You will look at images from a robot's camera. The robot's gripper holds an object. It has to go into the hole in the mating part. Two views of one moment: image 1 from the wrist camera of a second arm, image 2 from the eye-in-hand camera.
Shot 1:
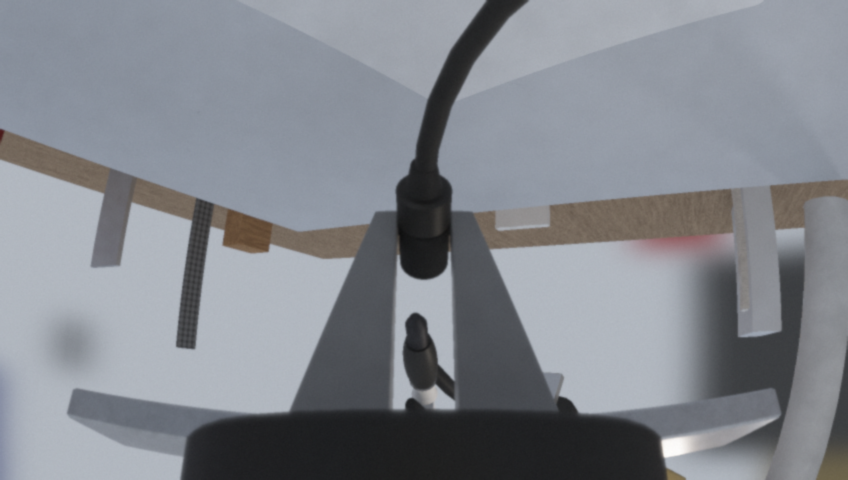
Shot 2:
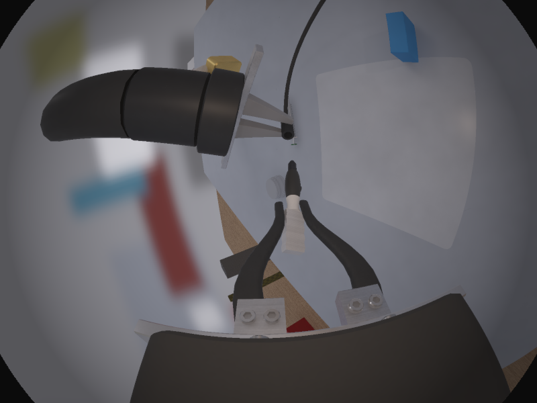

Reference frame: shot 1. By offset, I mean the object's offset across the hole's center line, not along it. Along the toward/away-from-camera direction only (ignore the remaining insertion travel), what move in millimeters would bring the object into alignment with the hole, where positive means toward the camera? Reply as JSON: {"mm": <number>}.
{"mm": 3}

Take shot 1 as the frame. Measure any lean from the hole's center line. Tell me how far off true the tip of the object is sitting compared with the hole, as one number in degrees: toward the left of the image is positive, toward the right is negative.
3.2°

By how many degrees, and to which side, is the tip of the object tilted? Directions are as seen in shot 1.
3.2° to the left

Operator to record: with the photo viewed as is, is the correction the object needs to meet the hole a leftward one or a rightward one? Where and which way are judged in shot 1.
Rightward

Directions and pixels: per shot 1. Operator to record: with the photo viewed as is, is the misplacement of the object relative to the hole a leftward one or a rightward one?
Leftward

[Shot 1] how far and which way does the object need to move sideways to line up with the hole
3 mm right

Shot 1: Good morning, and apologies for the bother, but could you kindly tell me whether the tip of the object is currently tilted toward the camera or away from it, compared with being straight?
Away

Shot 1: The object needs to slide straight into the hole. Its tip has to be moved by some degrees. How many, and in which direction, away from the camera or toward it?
5.0 degrees, toward the camera.
